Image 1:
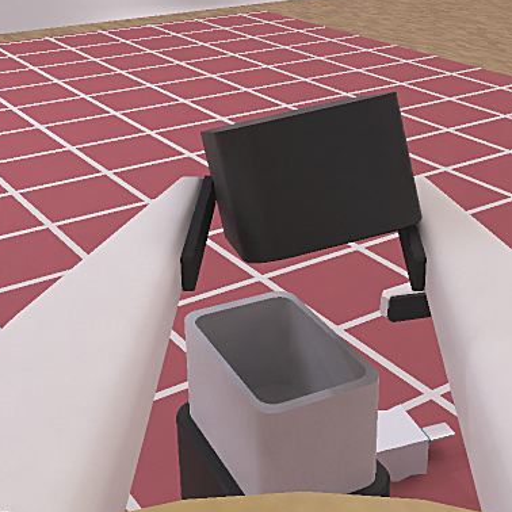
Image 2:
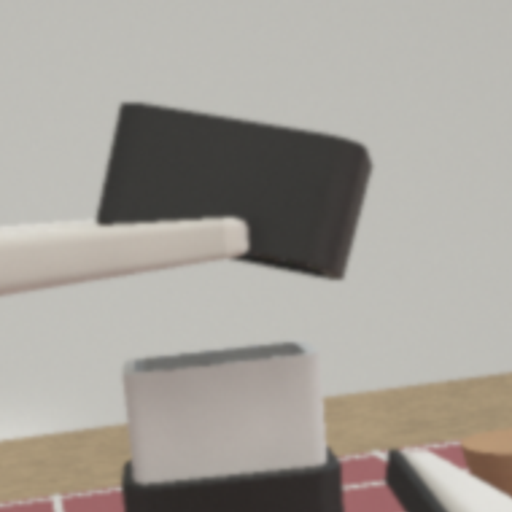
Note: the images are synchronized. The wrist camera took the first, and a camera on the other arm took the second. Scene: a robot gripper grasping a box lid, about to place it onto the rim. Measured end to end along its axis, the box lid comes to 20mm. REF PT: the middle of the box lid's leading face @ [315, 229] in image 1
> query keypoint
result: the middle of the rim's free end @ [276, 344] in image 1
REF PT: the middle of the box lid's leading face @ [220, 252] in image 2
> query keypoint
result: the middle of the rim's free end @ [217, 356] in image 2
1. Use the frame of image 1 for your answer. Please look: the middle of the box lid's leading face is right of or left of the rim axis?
right
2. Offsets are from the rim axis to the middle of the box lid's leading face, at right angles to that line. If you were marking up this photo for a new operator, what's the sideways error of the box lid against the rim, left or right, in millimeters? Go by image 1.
Right, 6.7 mm
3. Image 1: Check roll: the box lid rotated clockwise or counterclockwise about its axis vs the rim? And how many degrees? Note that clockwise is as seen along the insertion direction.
16 deg clockwise
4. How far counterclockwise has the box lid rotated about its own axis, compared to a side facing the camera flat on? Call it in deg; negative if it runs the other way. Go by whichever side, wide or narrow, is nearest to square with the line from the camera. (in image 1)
9
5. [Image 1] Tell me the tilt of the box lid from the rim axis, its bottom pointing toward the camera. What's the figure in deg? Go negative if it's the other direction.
15
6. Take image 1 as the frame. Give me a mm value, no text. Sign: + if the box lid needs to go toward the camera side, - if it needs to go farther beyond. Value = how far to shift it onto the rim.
5.6
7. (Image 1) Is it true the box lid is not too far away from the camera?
No
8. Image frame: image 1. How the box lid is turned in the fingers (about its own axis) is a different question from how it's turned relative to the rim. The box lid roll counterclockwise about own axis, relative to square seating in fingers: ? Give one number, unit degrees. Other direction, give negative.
11
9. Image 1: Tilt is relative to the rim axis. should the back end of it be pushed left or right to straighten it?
right
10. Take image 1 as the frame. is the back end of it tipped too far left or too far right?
left
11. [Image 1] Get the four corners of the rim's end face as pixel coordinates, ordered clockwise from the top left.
[179, 314], [286, 288], [387, 379], [263, 418]
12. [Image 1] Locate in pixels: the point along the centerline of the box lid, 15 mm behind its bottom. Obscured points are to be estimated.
[296, 143]
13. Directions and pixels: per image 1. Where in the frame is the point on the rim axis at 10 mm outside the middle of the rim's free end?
[275, 293]
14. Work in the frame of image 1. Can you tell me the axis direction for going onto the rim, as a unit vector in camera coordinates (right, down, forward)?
[0.00, 0.92, 0.38]
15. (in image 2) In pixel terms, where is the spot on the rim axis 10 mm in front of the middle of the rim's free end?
[212, 303]
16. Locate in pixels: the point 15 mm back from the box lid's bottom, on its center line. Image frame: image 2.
[241, 166]
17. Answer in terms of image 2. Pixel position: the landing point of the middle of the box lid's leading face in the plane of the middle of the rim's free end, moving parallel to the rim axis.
[230, 361]
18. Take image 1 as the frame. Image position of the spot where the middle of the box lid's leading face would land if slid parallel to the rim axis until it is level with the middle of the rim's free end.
[314, 328]
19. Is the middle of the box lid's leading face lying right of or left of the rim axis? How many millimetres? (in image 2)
2.4 mm right
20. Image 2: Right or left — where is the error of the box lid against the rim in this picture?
Right
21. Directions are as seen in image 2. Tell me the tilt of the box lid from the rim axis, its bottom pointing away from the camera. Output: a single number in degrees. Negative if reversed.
-5
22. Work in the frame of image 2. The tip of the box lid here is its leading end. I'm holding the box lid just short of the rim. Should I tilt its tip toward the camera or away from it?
Away from the camera.
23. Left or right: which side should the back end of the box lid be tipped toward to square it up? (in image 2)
Left
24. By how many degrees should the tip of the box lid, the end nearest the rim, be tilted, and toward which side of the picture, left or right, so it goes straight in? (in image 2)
19° to the right
